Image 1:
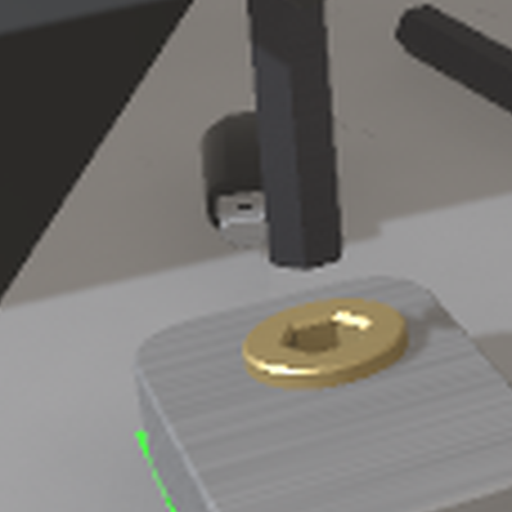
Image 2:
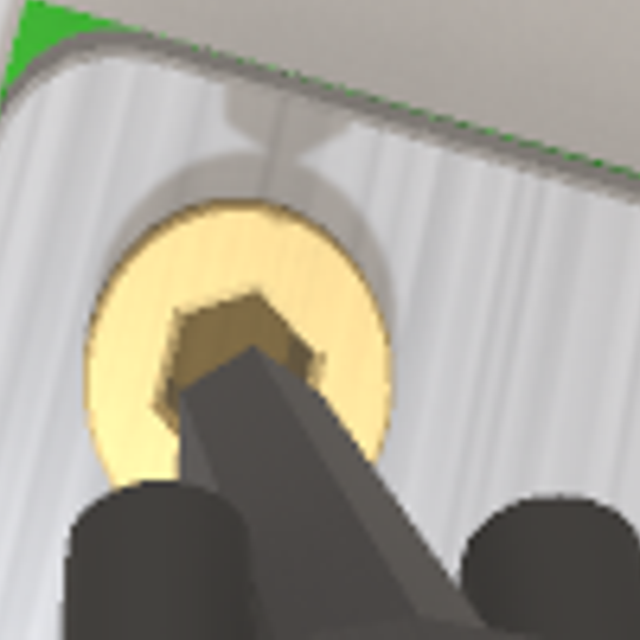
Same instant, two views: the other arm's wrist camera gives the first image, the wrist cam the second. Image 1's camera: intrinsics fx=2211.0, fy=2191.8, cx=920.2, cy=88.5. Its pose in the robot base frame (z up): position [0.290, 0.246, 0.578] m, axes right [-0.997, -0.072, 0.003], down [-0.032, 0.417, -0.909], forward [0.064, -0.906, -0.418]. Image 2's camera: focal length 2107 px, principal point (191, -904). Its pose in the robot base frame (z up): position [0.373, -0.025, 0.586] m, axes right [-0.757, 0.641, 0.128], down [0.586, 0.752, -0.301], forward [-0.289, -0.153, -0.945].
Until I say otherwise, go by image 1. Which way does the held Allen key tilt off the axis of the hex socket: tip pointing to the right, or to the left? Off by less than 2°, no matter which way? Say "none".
left
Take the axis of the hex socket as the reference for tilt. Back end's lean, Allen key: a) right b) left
a
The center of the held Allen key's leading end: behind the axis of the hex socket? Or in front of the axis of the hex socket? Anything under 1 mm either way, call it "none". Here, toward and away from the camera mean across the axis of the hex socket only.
none
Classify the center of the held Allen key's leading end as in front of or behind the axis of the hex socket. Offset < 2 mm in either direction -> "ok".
ok
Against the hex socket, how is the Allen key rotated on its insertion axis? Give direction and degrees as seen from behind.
Anticlockwise 13°
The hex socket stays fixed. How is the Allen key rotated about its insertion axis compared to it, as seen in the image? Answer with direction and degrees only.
counterclockwise 13 degrees
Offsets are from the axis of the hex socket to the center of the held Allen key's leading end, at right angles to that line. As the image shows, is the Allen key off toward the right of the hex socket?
No
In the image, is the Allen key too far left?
Yes
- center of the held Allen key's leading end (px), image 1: (307, 256)
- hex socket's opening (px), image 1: (324, 332)
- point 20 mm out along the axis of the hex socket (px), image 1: (302, 184)
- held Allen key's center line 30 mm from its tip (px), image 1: (288, 23)
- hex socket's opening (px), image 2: (239, 378)
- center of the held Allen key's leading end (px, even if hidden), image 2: (249, 439)
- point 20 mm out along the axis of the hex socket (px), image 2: (269, 472)
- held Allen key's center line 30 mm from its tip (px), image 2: (319, 583)
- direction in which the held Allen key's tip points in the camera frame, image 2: [-0.08, 0.37, 0.92]
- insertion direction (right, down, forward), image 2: [-0.06, 0.32, 0.94]
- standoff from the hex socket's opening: 11 mm
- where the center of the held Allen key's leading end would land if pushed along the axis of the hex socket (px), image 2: (235, 391)
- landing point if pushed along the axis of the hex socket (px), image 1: (318, 334)
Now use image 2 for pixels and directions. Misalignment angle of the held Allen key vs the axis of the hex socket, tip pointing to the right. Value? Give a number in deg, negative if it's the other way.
-1
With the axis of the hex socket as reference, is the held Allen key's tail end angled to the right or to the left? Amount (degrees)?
right, 1°
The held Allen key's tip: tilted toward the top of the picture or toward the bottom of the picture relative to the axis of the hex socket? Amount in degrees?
down, 3°
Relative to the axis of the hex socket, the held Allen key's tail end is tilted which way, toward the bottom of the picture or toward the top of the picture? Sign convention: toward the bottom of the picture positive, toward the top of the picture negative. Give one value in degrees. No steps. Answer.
-3
